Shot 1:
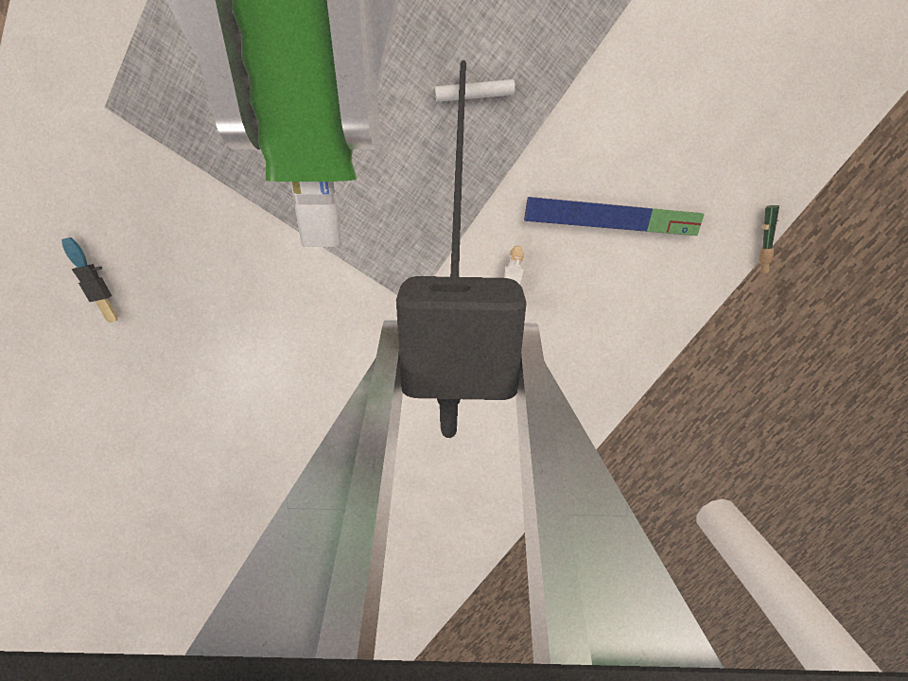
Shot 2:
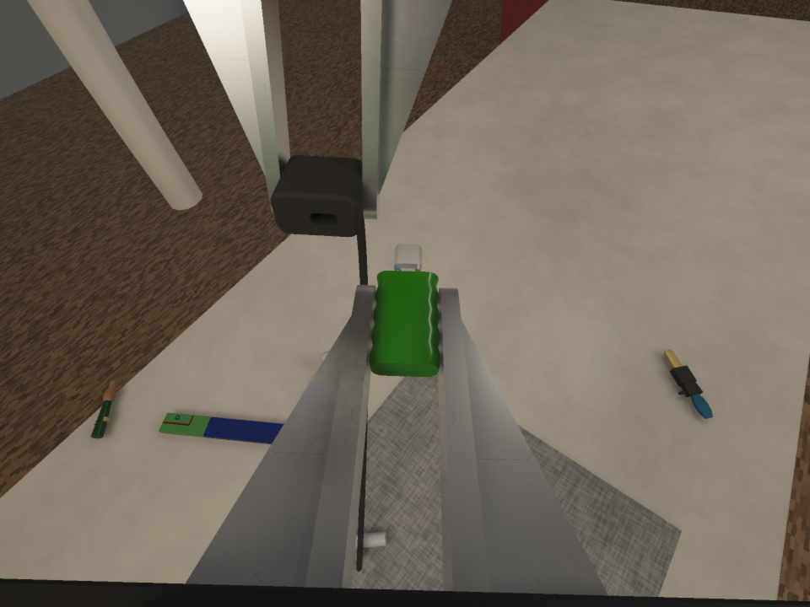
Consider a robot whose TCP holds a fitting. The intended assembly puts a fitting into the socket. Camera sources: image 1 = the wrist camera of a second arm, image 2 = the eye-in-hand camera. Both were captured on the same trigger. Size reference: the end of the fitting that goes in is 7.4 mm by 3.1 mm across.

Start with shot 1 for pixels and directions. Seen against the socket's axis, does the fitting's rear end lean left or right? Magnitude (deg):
Left, 1 deg
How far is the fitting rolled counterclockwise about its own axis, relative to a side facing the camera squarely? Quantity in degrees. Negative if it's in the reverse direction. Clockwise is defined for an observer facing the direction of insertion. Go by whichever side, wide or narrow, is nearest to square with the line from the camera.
-18
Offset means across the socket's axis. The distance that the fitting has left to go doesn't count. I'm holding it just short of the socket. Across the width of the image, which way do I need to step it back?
To the right.
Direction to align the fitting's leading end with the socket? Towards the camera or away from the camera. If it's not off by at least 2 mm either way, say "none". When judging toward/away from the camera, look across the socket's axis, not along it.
Towards
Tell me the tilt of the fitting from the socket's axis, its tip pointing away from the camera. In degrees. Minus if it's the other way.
-3
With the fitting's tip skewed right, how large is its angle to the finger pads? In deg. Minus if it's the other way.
0
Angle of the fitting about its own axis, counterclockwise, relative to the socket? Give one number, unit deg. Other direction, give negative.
+1
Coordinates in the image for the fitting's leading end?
[321, 244]
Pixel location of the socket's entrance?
[449, 287]
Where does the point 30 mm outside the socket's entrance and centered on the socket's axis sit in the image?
[450, 111]
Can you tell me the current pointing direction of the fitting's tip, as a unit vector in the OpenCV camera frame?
[0.00, 0.88, 0.47]
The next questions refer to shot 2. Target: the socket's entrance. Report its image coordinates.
[323, 219]
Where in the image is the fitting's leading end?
[408, 248]
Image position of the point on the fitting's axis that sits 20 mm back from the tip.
[406, 303]
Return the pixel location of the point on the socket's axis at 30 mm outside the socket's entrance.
[300, 295]
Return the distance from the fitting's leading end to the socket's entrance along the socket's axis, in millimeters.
7 mm
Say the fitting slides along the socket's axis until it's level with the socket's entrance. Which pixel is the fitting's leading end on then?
[409, 232]
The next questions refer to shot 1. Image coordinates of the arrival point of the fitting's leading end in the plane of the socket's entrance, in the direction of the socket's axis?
[326, 279]
